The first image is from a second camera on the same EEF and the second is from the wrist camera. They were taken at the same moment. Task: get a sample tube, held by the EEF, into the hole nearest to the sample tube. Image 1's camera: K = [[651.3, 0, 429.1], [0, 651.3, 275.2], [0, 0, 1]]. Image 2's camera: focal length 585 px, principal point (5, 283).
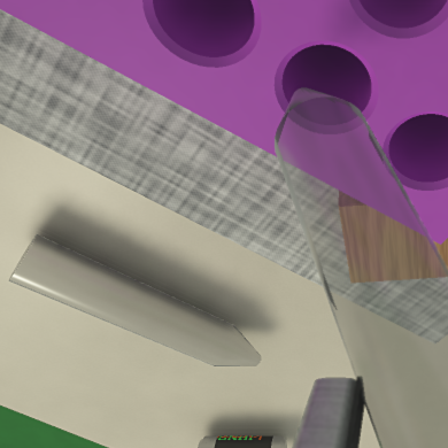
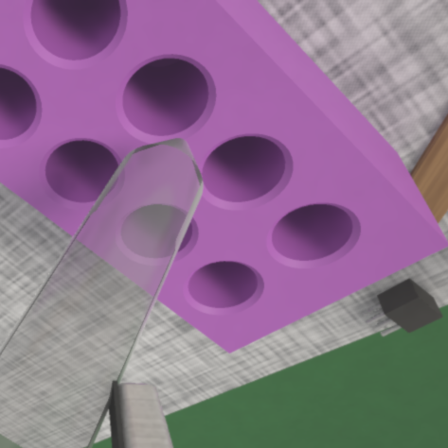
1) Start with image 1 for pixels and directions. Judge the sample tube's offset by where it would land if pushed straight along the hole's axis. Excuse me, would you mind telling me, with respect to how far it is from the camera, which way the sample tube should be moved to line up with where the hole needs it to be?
Farther from the camera

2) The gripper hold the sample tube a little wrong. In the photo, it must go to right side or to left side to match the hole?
Right side

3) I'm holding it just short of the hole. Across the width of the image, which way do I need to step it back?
To the right.

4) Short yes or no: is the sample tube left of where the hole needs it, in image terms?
Yes

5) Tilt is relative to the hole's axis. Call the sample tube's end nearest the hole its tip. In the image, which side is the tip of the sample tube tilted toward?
Left

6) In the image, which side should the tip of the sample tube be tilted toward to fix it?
Right

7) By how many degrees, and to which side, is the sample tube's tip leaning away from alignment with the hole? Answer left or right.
16 degrees, left
